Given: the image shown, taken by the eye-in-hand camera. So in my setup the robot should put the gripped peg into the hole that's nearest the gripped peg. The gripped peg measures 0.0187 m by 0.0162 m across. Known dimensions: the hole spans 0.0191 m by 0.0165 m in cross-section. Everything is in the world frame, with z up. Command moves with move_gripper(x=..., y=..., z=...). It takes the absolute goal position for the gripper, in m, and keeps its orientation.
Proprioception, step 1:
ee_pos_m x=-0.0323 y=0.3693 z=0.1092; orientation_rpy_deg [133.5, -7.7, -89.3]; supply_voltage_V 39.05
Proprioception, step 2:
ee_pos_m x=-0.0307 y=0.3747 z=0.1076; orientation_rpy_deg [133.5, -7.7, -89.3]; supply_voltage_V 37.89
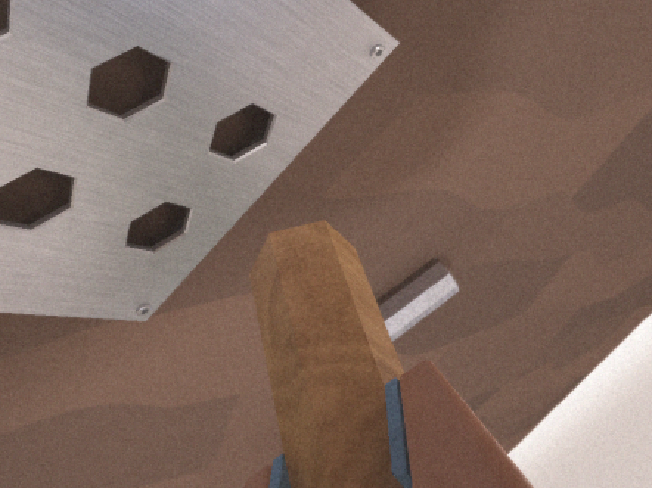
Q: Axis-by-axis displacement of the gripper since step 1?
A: x=0.0016 y=0.0054 z=-0.0016

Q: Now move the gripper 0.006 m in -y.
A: move_gripper(x=-0.0307, y=0.3687, z=0.1076)

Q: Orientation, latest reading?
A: [133.5, -7.7, -89.3]
